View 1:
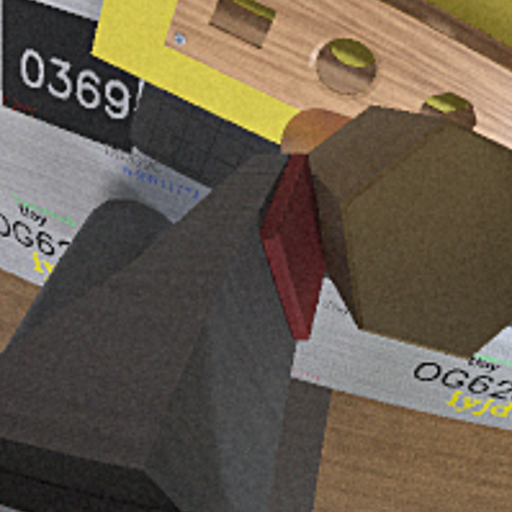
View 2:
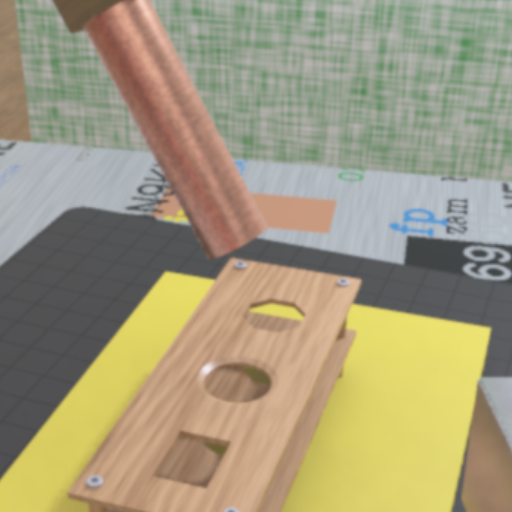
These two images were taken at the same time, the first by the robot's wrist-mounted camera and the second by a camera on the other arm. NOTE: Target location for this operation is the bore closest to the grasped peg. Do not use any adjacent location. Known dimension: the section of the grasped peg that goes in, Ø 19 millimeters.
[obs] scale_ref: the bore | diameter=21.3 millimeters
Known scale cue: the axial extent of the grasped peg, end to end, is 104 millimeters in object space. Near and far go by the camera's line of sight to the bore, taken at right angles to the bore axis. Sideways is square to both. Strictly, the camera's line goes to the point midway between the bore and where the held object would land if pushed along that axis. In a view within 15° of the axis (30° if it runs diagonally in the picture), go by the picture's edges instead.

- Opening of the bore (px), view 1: [345, 68]
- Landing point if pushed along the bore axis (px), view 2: [237, 379]
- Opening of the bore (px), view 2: [237, 379]

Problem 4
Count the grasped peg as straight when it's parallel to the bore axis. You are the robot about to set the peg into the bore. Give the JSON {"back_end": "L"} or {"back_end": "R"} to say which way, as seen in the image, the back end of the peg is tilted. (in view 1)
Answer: {"back_end": "R"}
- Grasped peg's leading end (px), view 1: [315, 143]
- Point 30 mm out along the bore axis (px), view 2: [238, 296]

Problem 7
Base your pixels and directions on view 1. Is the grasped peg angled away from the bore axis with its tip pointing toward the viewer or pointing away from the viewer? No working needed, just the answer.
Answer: Away

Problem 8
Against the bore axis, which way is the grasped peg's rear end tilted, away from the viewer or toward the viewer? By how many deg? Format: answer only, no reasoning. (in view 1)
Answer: 32° toward
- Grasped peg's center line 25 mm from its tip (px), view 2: [196, 163]
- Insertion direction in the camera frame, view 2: [0.00, 0.82, 0.57]
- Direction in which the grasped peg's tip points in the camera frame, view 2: [0.47, 0.85, 0.23]
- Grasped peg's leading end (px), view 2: [238, 242]
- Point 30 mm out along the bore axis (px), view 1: [327, 111]
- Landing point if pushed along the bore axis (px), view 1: [345, 67]
